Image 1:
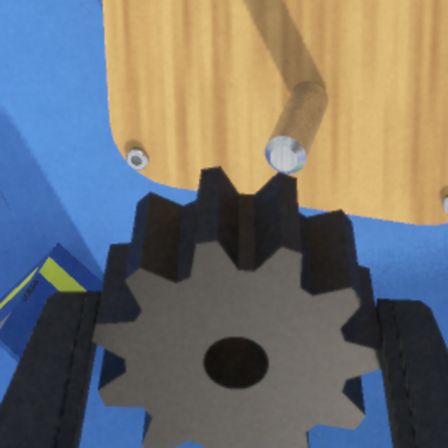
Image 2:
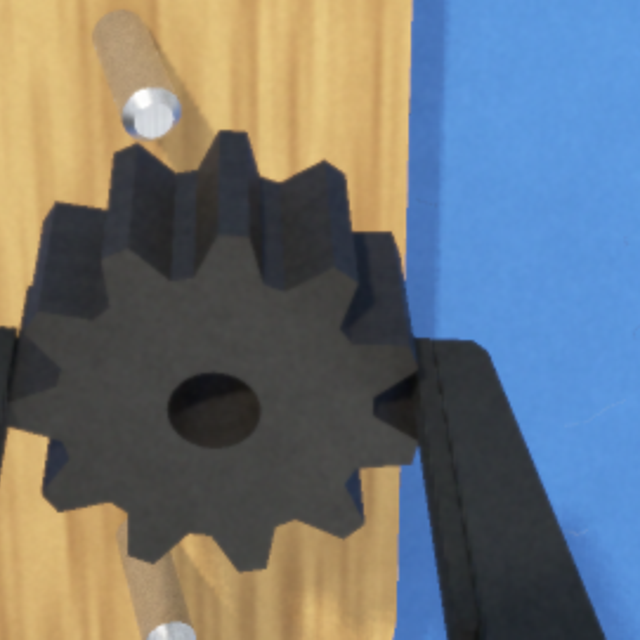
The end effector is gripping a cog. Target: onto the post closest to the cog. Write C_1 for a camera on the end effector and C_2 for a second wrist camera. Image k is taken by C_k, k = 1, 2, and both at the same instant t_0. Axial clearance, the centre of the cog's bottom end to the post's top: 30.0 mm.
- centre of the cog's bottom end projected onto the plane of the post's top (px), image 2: (147, 121)

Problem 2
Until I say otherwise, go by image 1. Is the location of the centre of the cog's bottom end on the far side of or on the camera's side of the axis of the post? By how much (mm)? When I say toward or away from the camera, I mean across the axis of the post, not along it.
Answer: 0.2 mm to the camera's side
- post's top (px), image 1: (283, 159)
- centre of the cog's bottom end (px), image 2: (215, 292)
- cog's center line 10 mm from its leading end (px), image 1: (236, 331)
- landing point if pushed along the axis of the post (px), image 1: (287, 159)
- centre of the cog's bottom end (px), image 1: (237, 279)
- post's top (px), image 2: (153, 120)
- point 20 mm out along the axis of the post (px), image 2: (197, 228)
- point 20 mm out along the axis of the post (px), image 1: (251, 234)

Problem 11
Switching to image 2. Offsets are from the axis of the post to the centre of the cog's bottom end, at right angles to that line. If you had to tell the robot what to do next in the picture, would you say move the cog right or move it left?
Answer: I'd say move it right.

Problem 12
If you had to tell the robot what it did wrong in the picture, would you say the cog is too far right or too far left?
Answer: I'd say it's too far left.
